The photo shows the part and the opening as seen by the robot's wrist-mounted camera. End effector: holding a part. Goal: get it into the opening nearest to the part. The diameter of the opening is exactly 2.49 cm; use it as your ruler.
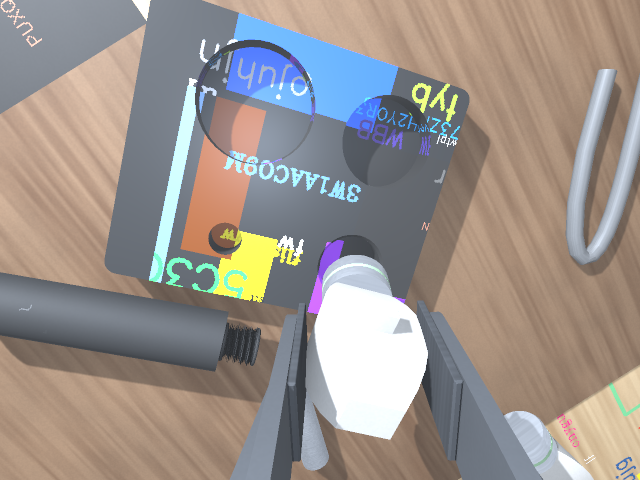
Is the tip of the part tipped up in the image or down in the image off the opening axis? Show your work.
Tip at [354, 281]
50 mm back along its center line: [366, 389]
If it were straight, that would be at [401, 346]
The difference has a component of 44.7 px down in the image
At about 3.57 px/mm, that's 44.7 / 3.57 = 12.5 mm
Its back end leans asin(12.5 / 50) = 14° that way, so its tip points up in the image
Final answer: up
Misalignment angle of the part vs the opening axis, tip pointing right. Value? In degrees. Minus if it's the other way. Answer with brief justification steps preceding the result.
Tip at [354, 281]
50 mm back along its center line: [366, 389]
If it were straight, that would be at [401, 346]
The difference has a component of 30.2 px left
At about 3.83 px/mm, that's 30.2 / 3.83 = 7.9 mm
Its back end leans asin(7.9 / 50) = 9° that way, so its tip points right
Final answer: 9
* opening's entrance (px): [350, 267]
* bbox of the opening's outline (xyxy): [320, 237, 380, 296]
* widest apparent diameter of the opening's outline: 62 px
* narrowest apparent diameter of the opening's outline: 57 px
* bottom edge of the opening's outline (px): [350, 296]
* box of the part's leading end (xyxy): [324, 254, 386, 306]
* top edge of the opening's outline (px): [351, 237]
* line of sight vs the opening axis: 21 degrees
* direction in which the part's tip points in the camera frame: [0.02, -0.46, 0.89]
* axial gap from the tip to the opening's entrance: 14.1 mm
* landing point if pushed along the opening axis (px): [346, 270]
